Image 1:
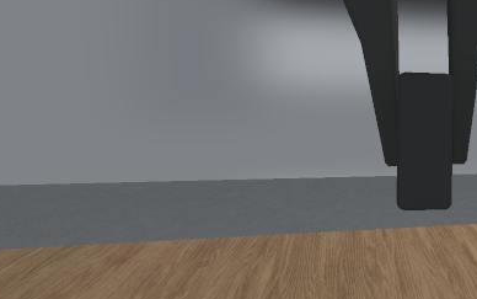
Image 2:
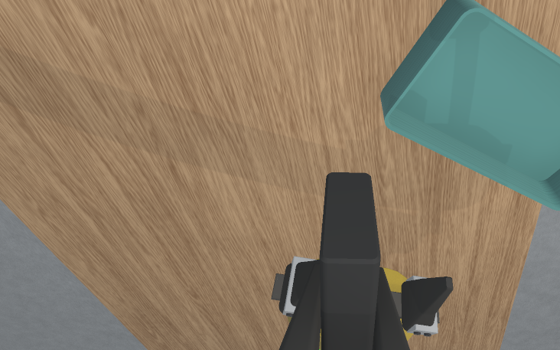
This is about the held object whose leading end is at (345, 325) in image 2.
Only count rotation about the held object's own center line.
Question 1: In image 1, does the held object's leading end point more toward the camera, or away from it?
Toward
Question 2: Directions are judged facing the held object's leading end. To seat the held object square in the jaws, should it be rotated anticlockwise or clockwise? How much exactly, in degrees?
2 degrees anticlockwise
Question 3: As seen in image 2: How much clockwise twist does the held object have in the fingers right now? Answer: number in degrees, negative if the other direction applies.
-2
